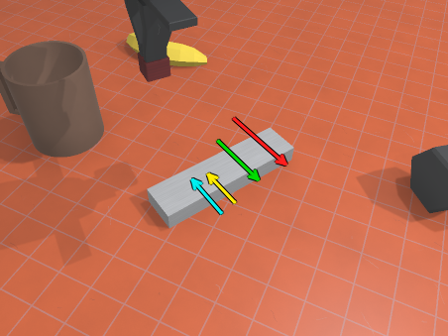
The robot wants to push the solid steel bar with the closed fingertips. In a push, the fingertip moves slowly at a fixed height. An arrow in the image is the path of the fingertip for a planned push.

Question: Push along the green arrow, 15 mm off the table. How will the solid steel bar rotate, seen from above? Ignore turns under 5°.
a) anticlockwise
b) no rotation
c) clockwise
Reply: c
